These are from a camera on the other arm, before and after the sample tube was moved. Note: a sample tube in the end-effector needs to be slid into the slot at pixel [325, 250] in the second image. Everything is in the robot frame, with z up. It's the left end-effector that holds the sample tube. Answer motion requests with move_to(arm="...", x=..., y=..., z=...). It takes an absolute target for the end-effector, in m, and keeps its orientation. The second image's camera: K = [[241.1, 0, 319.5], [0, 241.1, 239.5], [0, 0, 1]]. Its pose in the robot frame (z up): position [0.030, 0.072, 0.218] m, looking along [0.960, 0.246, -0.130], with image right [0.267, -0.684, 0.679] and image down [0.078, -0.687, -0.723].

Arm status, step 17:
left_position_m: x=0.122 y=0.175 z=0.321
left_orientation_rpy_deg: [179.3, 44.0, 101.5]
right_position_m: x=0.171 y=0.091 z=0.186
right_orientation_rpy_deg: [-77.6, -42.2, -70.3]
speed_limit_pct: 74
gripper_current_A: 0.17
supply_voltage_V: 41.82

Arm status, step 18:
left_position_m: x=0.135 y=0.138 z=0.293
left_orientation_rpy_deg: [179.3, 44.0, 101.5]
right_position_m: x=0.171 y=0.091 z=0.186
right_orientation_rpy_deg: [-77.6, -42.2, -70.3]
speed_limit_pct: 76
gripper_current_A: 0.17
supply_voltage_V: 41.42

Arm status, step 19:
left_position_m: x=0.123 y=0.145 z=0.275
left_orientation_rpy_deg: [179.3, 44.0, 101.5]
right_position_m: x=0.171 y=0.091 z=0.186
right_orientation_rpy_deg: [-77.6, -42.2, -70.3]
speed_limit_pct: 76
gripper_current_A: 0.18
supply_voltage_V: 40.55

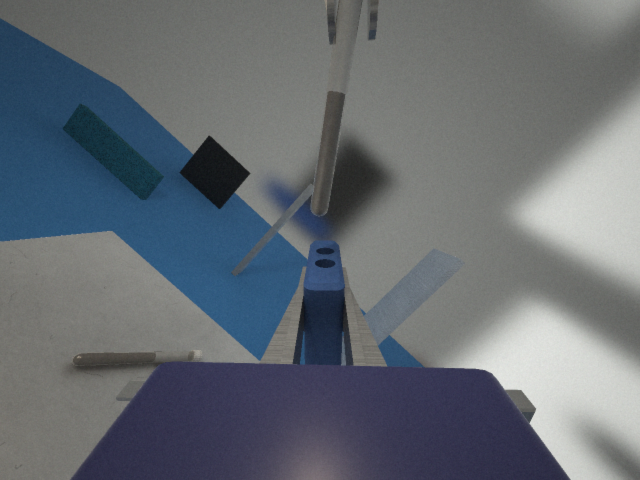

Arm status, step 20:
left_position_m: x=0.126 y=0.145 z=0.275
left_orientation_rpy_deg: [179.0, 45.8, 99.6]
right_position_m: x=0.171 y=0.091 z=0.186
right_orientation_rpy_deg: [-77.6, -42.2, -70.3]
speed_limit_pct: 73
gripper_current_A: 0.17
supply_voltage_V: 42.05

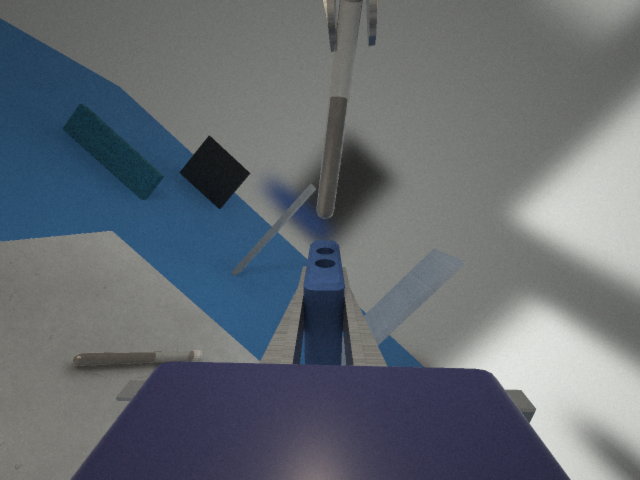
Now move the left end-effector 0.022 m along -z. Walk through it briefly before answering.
Now at x=0.126 y=0.145 z=0.275
Move by x=0.000 y=0.000 z=-0.022
x: 0.126 + 0.000 = 0.126
y: 0.145 + 0.000 = 0.145
z: 0.275 - 0.022 = 0.253
Answer: move_to(arm="left", x=0.126, y=0.145, z=0.253)
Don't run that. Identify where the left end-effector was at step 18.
x=0.135 y=0.138 z=0.293
